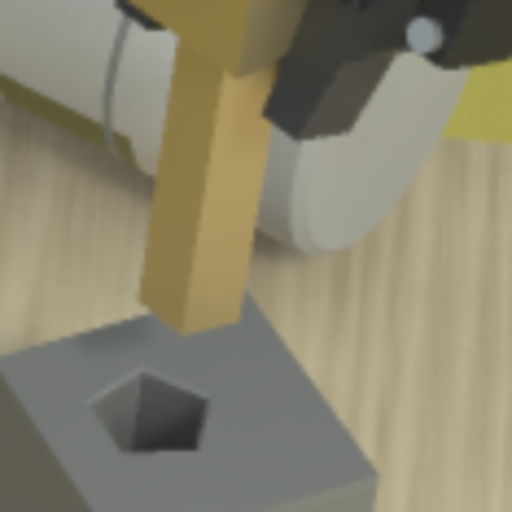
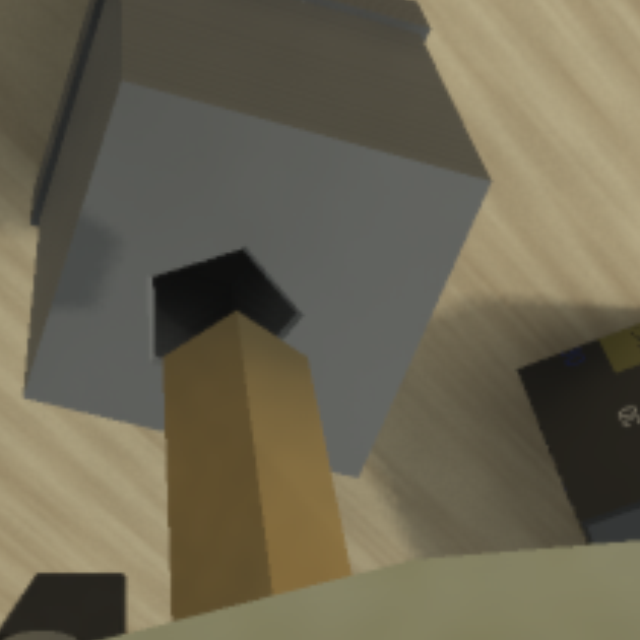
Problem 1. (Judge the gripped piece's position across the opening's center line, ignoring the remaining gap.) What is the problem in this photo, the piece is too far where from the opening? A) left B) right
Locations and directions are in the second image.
B

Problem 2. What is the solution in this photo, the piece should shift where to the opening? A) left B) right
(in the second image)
A

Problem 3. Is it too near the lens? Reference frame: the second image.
Yes

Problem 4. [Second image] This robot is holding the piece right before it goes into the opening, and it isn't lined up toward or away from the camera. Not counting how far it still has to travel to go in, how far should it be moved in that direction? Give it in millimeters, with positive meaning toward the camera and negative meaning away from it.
-4.5 mm

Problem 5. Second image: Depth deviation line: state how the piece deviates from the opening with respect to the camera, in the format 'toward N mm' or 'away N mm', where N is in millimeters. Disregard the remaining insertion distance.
toward 4.5 mm

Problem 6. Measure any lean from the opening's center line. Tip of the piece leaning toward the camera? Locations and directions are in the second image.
No

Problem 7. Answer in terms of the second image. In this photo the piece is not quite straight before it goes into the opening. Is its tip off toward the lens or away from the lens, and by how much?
Away from the lens, 3°

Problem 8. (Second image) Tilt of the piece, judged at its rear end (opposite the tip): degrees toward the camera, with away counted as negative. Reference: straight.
3°

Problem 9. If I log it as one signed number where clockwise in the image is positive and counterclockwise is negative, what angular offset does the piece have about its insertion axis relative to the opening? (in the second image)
-17°
